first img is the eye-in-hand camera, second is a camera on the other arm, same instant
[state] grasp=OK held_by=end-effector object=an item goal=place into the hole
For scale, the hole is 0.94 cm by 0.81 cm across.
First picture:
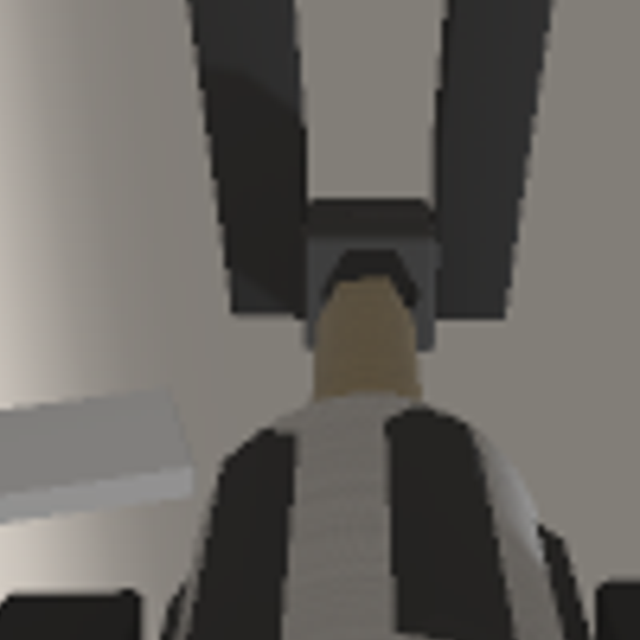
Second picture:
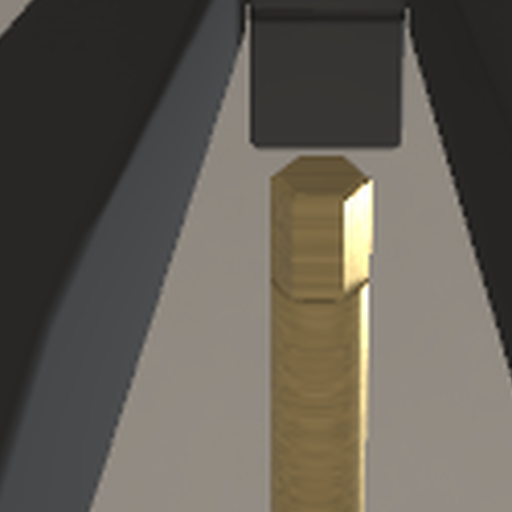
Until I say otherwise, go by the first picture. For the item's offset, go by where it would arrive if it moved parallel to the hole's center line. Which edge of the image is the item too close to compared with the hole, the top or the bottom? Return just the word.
bottom
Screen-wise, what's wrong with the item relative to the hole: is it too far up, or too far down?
It's too far down on the screen.
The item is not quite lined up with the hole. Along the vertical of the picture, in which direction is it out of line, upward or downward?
Downward
